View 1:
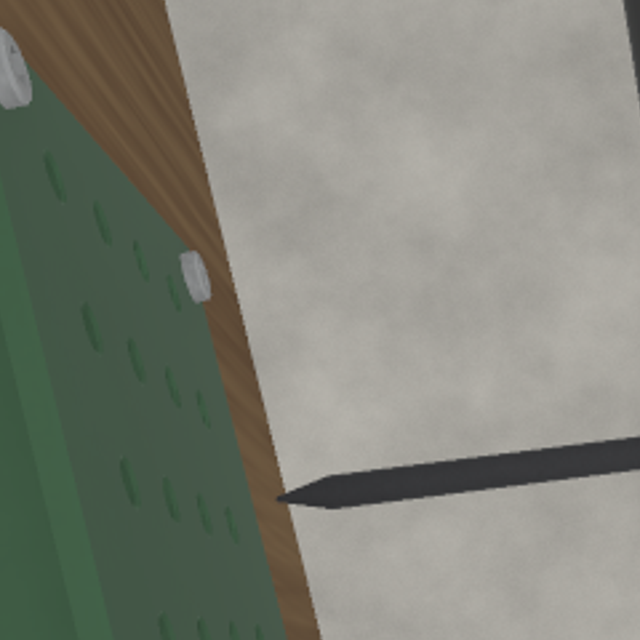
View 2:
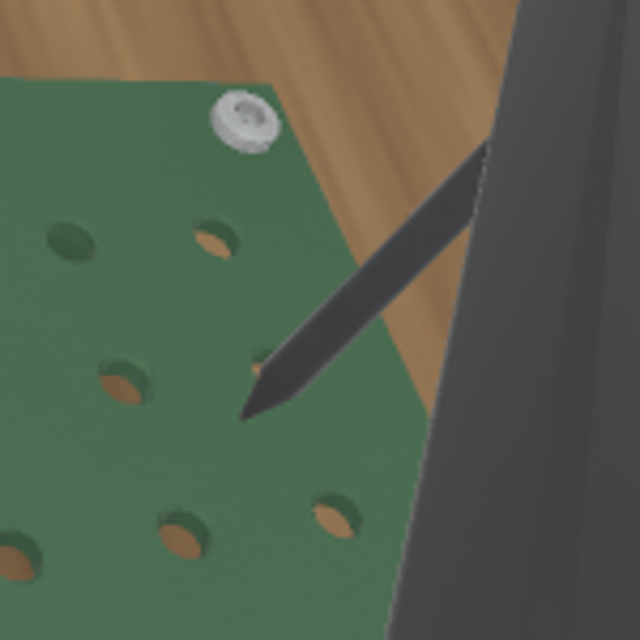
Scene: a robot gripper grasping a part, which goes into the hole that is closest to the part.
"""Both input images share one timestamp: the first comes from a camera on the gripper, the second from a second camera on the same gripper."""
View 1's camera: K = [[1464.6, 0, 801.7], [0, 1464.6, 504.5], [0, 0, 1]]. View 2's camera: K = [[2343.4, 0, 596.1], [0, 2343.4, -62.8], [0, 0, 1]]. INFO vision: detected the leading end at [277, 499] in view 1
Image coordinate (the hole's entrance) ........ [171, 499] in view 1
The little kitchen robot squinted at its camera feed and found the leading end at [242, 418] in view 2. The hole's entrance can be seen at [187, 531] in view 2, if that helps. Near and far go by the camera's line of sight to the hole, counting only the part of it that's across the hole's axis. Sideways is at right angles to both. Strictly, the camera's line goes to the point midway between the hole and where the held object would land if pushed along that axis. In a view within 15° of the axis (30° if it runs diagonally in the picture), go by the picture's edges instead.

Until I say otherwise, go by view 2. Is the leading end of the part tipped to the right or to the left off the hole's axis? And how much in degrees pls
7 degrees left

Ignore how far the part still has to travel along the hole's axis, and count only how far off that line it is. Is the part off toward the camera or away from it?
away

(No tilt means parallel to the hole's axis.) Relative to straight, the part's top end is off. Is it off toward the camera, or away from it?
away

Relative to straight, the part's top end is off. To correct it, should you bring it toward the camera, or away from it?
toward
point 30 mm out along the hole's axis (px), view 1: [500, 420]
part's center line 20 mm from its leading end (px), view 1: [493, 471]
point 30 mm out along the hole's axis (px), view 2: [382, 261]
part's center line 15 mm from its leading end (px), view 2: [365, 294]
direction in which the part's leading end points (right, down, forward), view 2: [-0.62, 0.64, 0.45]
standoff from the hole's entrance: 8.3 mm
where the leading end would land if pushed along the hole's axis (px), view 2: [192, 488]
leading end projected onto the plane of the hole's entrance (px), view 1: [184, 521]
